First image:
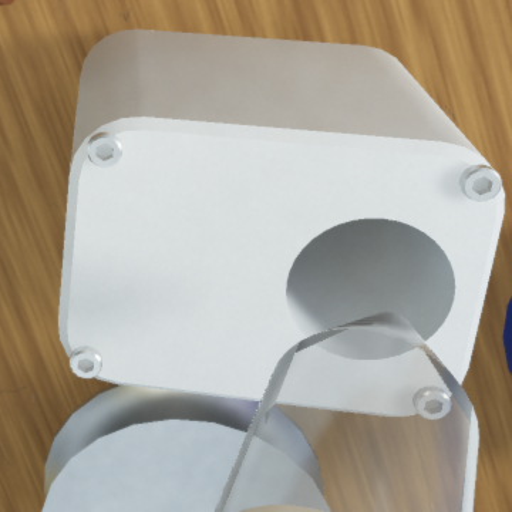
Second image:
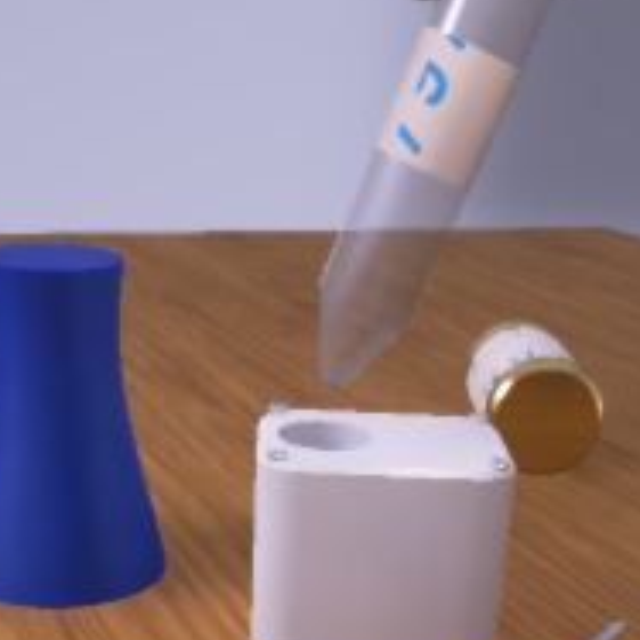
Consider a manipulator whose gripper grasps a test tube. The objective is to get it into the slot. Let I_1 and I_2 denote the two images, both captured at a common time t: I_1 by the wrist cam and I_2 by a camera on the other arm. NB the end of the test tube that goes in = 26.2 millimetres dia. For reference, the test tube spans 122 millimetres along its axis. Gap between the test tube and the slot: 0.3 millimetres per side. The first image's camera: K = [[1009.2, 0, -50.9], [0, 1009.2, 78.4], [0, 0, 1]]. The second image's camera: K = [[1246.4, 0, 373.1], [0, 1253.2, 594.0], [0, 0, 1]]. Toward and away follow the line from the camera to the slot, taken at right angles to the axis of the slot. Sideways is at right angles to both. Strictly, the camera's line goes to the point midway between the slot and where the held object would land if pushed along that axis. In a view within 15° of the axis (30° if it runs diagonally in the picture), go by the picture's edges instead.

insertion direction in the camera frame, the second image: [-0.06, 0.91, 0.42]
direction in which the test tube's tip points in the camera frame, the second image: [-0.40, 0.85, 0.35]
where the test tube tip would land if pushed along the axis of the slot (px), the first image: (367, 282)
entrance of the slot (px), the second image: (325, 435)
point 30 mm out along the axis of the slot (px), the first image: (420, 400)
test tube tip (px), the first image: (389, 331)
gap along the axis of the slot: 14.8 mm
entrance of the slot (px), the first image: (369, 290)
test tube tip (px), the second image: (330, 384)
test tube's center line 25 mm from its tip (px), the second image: (367, 298)
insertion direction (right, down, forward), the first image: [0.16, -0.31, 0.94]
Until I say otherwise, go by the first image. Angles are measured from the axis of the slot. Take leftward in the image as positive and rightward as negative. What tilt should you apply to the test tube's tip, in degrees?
18°
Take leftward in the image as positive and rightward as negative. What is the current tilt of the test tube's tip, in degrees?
-18°
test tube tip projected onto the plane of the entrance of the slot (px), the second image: (327, 436)
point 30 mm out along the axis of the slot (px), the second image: (330, 326)
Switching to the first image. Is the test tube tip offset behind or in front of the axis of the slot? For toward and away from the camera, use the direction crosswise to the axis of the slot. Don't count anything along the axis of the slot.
in front
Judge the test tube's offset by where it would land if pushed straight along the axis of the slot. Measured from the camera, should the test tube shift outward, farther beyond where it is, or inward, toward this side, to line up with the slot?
Outward
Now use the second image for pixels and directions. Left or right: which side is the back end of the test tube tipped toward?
Right
